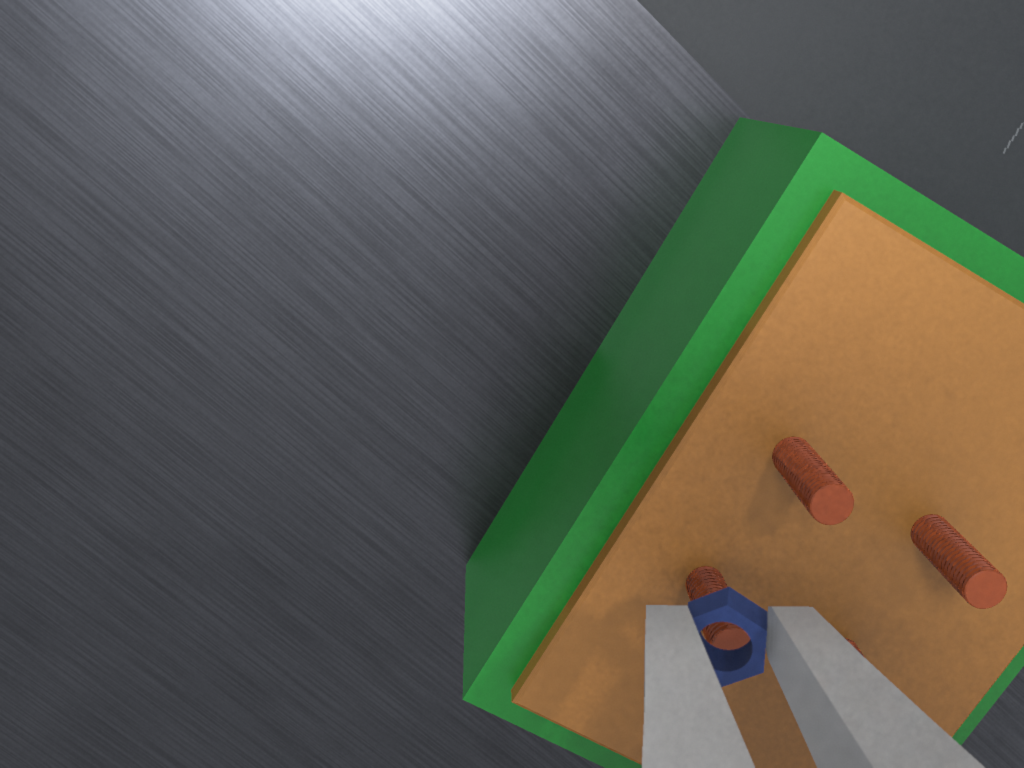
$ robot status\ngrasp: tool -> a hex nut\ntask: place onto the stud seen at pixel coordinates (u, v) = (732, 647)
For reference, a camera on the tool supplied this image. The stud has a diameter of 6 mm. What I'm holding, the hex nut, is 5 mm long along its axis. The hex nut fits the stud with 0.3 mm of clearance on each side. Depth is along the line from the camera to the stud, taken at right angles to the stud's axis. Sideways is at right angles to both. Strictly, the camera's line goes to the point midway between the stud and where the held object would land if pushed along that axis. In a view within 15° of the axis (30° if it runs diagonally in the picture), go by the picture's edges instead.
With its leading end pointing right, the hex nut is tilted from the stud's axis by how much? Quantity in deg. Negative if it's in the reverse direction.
14.3

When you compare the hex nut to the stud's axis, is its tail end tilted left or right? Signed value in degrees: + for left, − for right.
14.3

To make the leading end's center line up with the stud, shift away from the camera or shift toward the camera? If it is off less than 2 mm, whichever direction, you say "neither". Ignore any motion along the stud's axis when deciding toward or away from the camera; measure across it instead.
away

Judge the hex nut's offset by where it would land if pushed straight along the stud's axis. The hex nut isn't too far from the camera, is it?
No, it isn't.

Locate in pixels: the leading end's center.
(726, 625)

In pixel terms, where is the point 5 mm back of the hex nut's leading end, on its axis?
(724, 646)

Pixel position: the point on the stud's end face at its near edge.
(724, 630)

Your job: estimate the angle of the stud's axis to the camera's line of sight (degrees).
33.0 degrees

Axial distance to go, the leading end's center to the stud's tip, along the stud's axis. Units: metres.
0.009 m

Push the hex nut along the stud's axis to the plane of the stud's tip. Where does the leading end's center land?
(710, 590)

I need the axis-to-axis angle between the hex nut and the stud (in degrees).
15.6 degrees
